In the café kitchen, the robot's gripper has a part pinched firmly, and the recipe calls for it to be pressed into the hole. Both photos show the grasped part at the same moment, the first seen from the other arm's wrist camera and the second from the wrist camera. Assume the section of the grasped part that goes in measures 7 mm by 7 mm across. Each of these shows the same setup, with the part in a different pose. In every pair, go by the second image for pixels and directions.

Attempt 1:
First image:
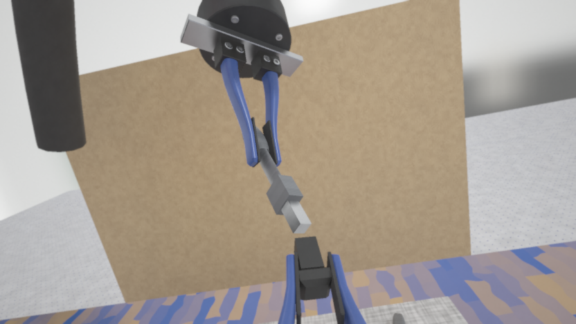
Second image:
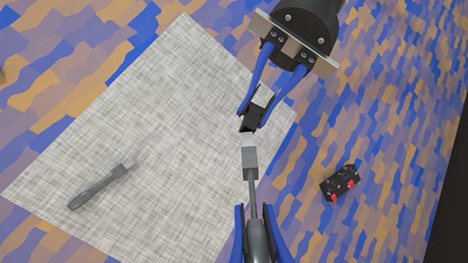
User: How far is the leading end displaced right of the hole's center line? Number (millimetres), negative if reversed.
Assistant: 0.9
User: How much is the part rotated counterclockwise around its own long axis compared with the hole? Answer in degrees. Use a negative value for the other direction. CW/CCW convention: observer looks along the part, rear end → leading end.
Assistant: 27
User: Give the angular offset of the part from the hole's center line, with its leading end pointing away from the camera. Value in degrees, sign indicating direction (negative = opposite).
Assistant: 4
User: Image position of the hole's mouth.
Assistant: (247, 131)
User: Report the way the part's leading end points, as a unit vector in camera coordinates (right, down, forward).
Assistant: [-0.03, -0.74, 0.67]
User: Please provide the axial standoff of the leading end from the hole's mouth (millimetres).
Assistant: 6.3

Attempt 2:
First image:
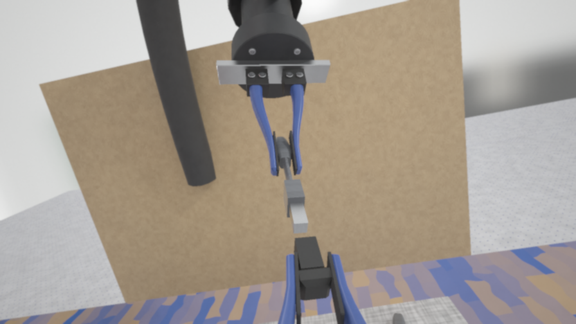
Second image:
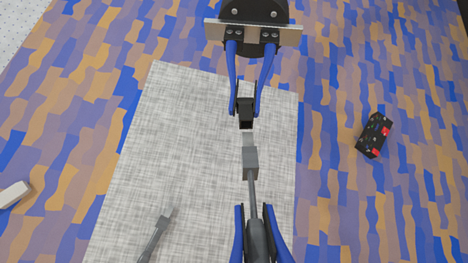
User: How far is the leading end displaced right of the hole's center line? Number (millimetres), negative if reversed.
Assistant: 0.0
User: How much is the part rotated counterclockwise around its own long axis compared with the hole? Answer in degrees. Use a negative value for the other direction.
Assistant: 0
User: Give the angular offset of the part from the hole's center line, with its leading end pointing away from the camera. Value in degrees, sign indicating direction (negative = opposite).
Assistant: 0
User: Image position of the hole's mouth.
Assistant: (246, 124)
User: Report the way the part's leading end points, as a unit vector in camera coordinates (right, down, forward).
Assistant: [-0.03, -0.74, 0.67]
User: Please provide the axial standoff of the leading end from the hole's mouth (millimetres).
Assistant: 9.9

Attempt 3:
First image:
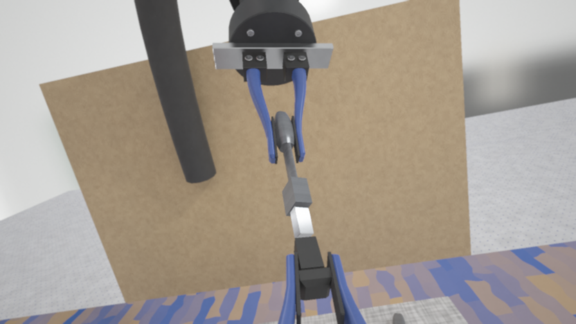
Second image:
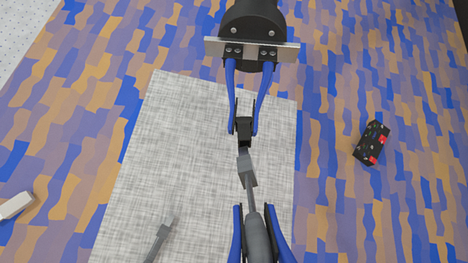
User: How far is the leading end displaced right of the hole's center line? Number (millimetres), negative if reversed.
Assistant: -1.0
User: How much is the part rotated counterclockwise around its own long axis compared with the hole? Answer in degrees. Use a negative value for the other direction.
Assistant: 16
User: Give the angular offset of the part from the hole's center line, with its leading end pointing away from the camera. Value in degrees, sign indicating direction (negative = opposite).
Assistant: 17
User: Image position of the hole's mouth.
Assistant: (244, 143)
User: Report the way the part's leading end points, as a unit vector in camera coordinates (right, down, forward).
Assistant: [-0.05, -0.51, 0.86]
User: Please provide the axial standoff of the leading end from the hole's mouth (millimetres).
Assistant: 5.2

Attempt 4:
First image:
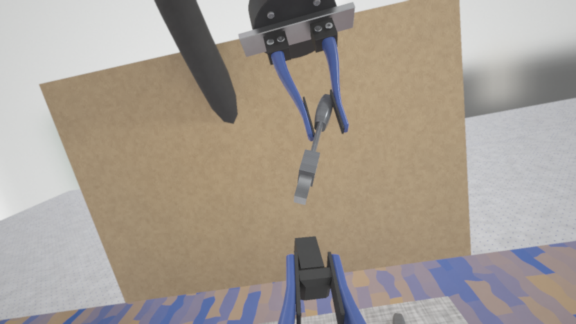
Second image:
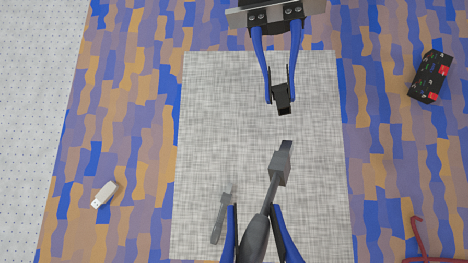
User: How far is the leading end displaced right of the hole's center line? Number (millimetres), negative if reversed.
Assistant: -2.7
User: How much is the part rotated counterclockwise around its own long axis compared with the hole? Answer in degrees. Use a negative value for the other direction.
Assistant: 2
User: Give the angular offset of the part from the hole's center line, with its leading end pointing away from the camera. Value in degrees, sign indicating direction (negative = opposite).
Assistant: 22
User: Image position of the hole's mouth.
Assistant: (284, 111)
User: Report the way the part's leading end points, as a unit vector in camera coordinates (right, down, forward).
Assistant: [0.39, -0.62, 0.68]
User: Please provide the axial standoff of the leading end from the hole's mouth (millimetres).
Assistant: 28.5

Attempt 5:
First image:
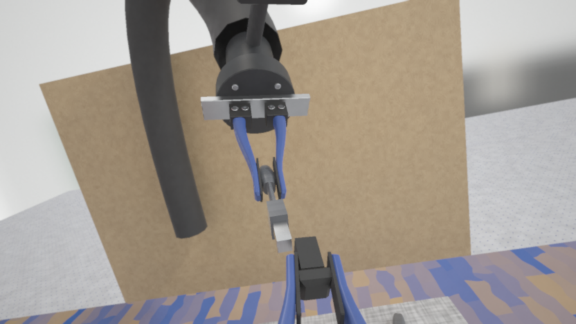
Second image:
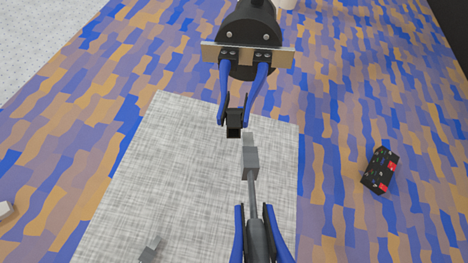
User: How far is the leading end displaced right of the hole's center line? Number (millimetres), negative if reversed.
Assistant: 9.0
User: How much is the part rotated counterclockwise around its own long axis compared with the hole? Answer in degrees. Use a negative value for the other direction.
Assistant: -4
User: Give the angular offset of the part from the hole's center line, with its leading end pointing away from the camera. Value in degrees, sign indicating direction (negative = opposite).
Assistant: -11
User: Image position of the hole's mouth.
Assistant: (233, 132)
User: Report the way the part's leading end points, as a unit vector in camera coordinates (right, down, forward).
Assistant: [-0.03, -0.74, 0.67]
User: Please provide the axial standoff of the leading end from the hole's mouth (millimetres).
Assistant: 1.0
